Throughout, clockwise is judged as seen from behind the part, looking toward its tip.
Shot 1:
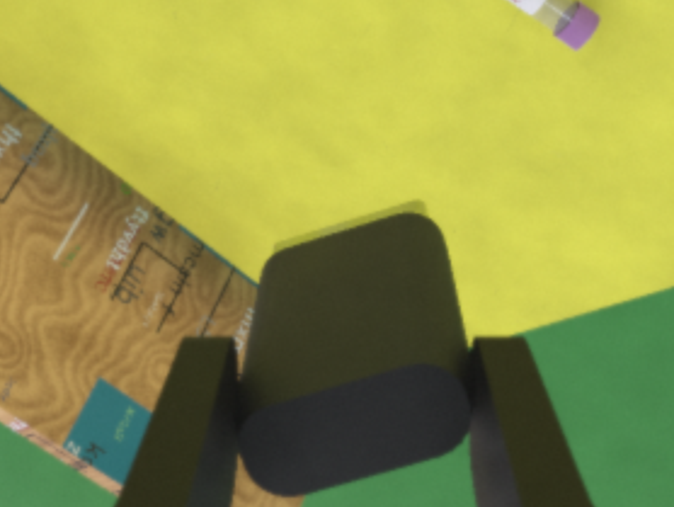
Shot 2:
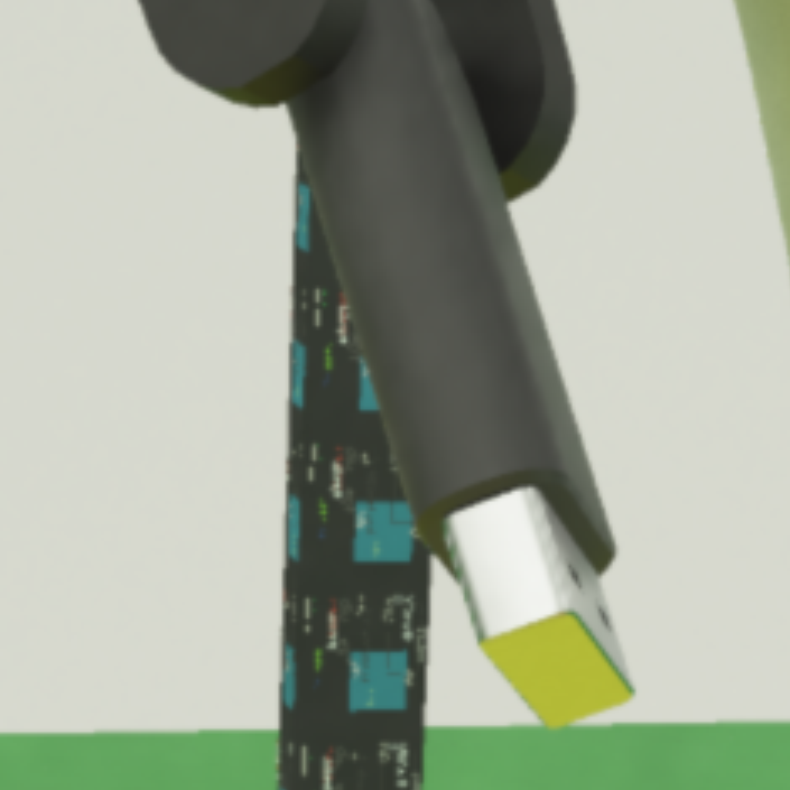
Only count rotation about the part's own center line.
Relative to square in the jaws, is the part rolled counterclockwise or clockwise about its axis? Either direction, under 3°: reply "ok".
counterclockwise
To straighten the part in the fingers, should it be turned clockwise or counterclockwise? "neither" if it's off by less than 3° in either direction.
clockwise
